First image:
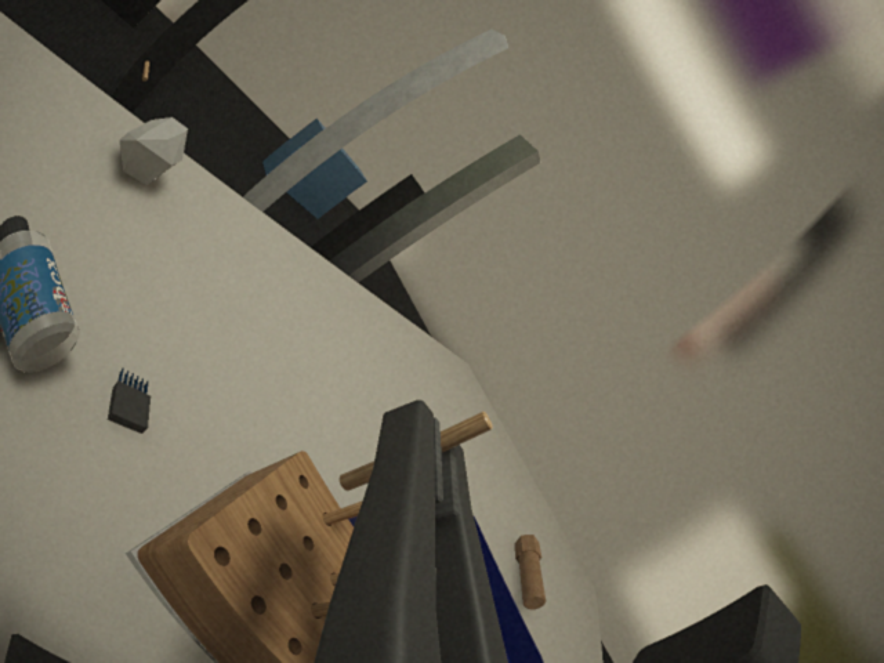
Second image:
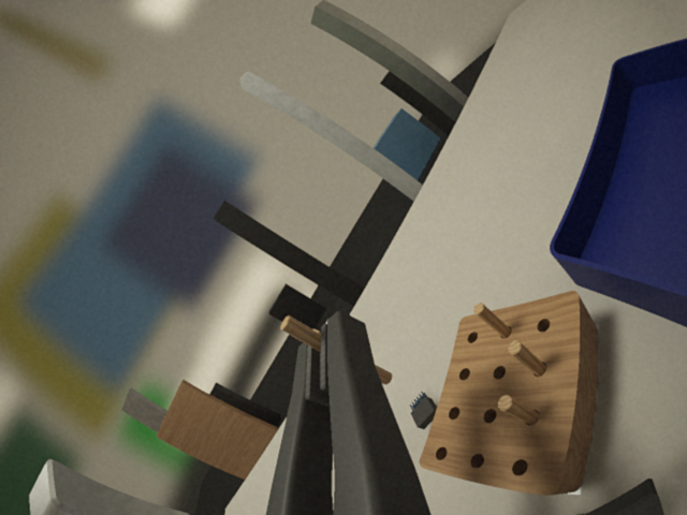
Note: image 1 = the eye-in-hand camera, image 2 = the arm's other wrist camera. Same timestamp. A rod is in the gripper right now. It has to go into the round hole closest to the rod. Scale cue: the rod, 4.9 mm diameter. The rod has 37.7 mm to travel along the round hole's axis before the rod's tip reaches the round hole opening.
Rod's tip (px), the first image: (344, 483)
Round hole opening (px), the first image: (254, 526)
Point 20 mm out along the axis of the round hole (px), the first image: (298, 512)
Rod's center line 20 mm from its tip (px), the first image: (407, 457)
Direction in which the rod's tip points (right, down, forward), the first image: [-0.88, 0.46, 0.14]
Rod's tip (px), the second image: (388, 378)
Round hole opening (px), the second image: (454, 413)
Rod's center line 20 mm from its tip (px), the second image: (343, 355)
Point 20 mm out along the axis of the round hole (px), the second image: (424, 400)
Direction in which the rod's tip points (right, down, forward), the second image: [0.78, 0.55, 0.28]
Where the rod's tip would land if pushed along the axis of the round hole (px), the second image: (450, 408)
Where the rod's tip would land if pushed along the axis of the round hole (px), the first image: (253, 516)
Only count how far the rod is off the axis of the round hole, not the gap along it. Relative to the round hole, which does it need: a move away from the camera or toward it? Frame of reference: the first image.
toward
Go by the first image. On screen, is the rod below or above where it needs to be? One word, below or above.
above
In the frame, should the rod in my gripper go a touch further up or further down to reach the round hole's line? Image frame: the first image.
down
